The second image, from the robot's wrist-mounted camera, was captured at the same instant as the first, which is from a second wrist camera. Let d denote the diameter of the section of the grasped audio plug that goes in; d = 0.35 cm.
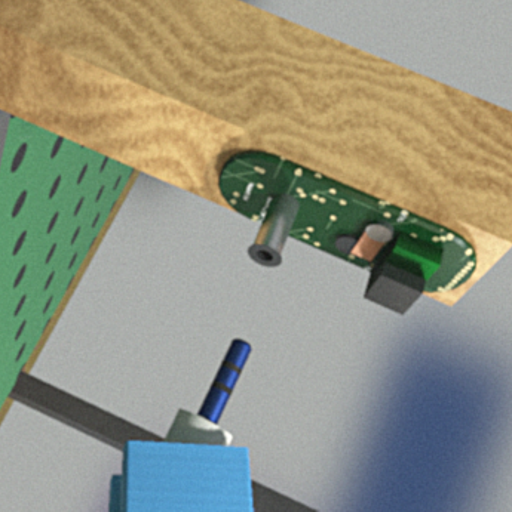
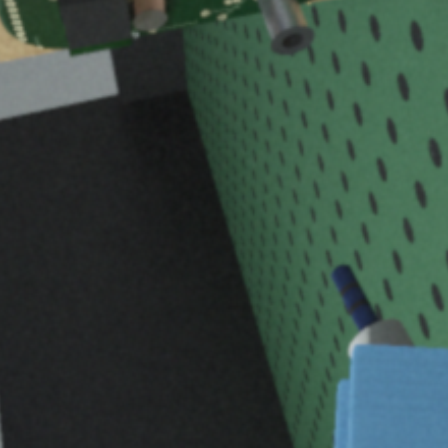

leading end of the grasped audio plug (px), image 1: (243, 341)
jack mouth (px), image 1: (264, 255)
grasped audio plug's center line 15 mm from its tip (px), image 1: (202, 429)
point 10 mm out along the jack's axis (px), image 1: (249, 294)
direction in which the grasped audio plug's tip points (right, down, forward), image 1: [0.45, -0.81, 0.37]
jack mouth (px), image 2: (292, 40)
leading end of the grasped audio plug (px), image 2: (339, 269)
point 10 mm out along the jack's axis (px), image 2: (312, 90)
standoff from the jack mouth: 31.5 mm
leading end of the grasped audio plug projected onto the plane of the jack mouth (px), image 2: (282, 111)
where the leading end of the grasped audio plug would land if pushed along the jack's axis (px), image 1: (297, 199)
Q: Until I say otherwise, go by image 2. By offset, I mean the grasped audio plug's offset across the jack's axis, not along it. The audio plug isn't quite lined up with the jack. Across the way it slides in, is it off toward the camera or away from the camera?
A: away
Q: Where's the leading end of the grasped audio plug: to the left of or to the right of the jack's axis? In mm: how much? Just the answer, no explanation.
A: left, 5.8 mm
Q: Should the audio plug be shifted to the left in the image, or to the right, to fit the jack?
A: It should be shifted to the right.
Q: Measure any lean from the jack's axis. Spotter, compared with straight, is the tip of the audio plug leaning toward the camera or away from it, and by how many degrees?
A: Away from the camera, 15°
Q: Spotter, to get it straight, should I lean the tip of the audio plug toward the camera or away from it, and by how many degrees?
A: Toward the camera, 15°
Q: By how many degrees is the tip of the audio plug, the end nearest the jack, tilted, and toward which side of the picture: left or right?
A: 7° to the left
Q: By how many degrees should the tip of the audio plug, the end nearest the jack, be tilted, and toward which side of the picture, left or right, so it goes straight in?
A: 7° to the right
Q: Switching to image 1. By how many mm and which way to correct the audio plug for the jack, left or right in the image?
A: 2.0 mm left
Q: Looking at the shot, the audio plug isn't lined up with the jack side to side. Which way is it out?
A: Right
